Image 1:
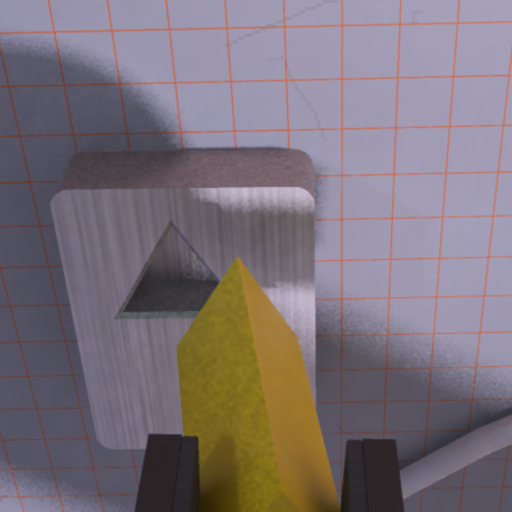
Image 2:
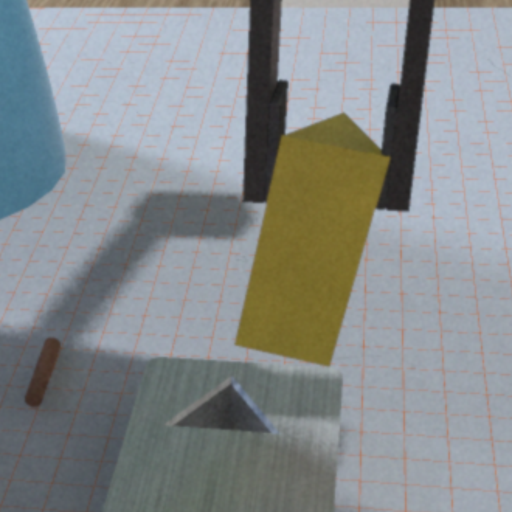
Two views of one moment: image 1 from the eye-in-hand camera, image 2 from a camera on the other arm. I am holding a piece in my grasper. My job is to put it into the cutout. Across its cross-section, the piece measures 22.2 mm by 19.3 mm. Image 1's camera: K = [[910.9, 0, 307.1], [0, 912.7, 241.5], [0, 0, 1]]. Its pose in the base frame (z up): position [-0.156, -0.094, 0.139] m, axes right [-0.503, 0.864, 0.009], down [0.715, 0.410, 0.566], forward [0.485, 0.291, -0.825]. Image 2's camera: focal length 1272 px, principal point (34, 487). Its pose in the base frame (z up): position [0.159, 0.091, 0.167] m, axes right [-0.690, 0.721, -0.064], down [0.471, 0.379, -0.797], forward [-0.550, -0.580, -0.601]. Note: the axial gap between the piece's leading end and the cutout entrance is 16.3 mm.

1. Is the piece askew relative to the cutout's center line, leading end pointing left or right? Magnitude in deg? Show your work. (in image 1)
Leading end at (237, 314)
30 mm back along its center line: (258, 438)
If it were straight, that would be at (226, 439)
The difference has a component of 31.5 px right
At about 6.59 px/mm, that's 31.5 / 6.59 = 4.8 mm
Its rear end leans asin(4.8 / 30) = 9° that way, so its leading end points left
Answer: 9° left
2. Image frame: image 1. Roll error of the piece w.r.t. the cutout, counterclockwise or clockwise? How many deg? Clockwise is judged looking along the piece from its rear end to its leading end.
3° clockwise
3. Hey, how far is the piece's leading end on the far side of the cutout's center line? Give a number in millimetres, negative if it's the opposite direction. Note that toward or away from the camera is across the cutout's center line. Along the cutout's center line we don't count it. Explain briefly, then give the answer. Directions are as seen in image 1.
Image 1: leading end at (237, 314), cutout at (178, 287)
Image 2: leading end at (285, 342), cutout at (224, 410)
Let g be the gap along the axis, d the offset away from image 1's camera, and s the offset to the right in image 1
s ≈ 11.7 mm
In image 1 it looks 3.1 mm out along the axis: 0.61 g + 0.79 d - 0.04 s = 3.1
In image 2 it looks 16.3 mm out along the axis: 0.83 g - 0.54 d - 0.15 s = 16.3
Solving: g = 16.4 mm, d = -8.2 mm
Answer: -8.2
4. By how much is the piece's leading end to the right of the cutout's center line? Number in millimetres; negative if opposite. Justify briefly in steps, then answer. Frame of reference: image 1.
Leading end at (237, 314), cutout at (178, 287)
Gap along the axis ≈ 16.3 mm
Pushed straight in, it lands at (242, 261)
Its miss has a component of 60.0 px right
Scale that way ≈ 5.15 px/mm
Offset = 60.0 / 5.15 = 11.7 mm
Answer: +11.7
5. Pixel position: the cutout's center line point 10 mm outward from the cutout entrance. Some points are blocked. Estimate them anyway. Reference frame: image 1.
(172, 319)
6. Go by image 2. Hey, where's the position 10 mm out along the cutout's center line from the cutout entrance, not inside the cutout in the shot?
(225, 375)
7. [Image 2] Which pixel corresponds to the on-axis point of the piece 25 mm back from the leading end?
(309, 246)
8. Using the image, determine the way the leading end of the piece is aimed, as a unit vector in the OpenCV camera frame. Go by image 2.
[-0.09, 0.77, 0.63]
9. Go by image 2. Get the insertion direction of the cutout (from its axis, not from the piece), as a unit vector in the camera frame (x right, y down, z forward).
[0.06, 0.80, 0.60]
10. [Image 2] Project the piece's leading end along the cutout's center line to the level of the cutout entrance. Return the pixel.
(281, 400)
